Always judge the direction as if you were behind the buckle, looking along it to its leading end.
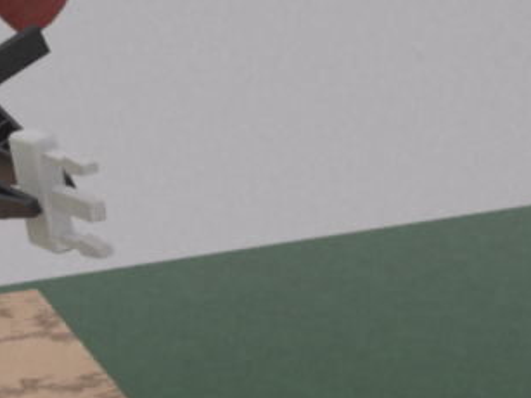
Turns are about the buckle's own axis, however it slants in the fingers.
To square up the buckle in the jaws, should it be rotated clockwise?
Yes

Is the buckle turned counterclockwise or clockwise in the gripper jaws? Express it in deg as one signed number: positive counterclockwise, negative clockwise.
16
